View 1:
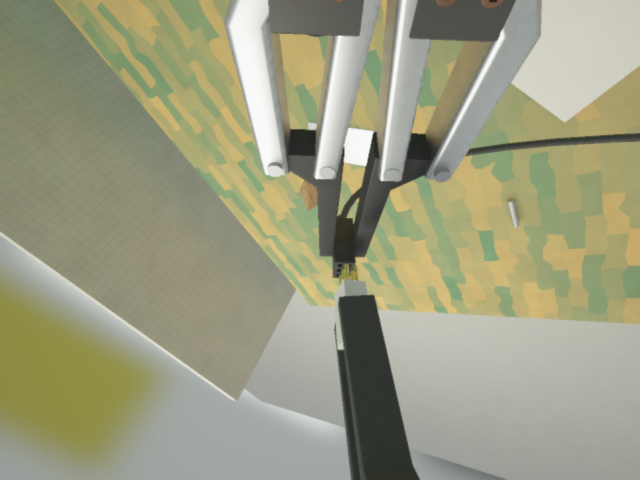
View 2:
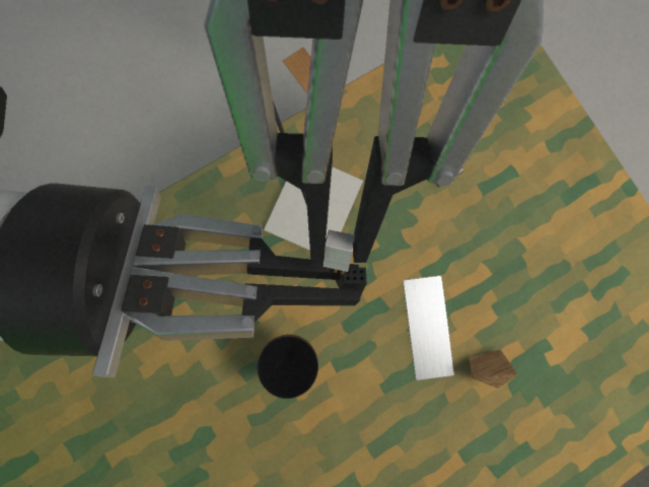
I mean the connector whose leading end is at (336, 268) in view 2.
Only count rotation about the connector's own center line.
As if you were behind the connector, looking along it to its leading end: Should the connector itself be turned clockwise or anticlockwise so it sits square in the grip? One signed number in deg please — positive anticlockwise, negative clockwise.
13

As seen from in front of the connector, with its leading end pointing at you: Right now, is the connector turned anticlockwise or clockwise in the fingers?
anticlockwise

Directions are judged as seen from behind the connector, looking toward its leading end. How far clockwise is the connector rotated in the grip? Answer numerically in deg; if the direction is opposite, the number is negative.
13

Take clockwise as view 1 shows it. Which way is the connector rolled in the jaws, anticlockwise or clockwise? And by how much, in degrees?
13° clockwise
